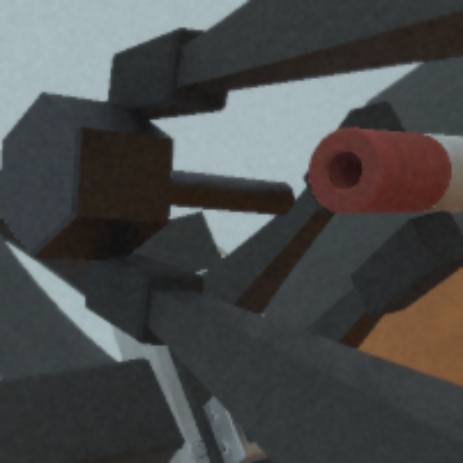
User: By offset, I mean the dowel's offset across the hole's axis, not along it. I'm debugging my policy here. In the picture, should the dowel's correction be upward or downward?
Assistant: Upward
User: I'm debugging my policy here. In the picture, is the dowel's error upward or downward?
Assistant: Downward
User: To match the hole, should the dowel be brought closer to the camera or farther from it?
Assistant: Closer
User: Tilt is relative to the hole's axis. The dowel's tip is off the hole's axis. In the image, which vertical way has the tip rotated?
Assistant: Down
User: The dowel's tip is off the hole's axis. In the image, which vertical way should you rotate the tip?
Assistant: Up
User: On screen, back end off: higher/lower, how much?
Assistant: Higher, 3°
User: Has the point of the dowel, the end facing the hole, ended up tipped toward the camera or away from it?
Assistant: Toward the camera
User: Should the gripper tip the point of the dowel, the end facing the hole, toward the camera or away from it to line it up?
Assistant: Away from it
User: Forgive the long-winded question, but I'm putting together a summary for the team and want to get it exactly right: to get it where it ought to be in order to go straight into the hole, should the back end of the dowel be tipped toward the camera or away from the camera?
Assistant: Toward
